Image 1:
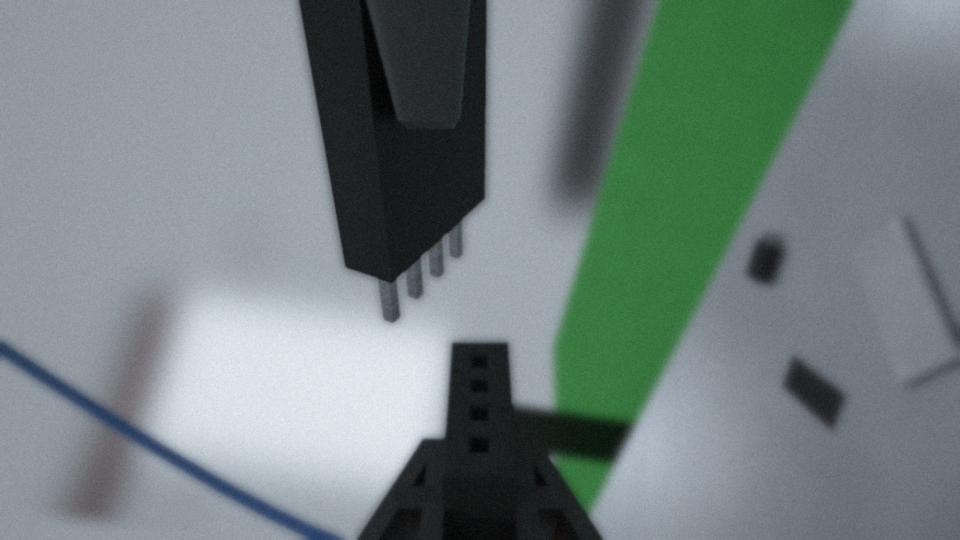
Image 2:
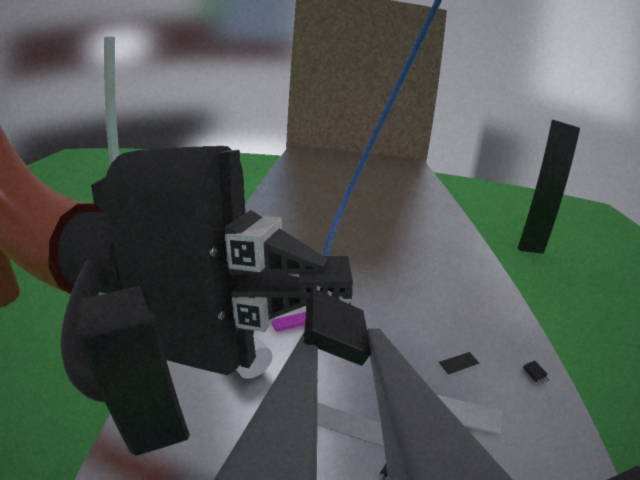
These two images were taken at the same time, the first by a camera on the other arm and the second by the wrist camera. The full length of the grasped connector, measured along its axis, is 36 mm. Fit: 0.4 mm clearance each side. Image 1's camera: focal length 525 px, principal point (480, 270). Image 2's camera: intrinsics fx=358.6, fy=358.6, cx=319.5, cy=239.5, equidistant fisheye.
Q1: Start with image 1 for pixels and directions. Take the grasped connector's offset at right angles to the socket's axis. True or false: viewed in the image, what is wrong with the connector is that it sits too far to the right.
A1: False

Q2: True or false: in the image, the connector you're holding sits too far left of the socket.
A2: True

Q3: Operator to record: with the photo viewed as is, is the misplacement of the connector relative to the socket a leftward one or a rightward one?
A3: Leftward

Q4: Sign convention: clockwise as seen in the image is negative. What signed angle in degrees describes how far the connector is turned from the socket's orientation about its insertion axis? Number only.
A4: -27.2

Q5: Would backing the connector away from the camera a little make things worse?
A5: Yes

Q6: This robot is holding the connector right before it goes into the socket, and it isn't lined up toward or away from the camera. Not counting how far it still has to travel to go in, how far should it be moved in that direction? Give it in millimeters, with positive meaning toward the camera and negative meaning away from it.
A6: +4 mm

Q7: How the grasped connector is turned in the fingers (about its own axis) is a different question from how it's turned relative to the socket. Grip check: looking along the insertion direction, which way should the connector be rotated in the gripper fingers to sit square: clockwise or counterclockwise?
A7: Counterclockwise

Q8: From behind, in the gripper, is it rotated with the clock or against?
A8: with
